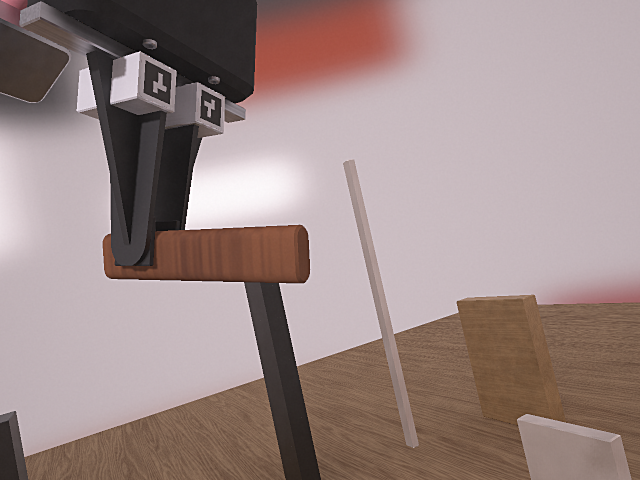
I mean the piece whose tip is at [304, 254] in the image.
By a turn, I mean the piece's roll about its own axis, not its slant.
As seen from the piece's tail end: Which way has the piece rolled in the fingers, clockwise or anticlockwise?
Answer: Clockwise
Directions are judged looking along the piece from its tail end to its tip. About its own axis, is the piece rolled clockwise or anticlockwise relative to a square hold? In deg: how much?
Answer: Clockwise, 8.6 deg
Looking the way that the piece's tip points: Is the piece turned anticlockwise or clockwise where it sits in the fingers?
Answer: Clockwise
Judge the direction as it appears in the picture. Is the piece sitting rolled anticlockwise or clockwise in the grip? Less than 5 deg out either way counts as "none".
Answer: Anticlockwise
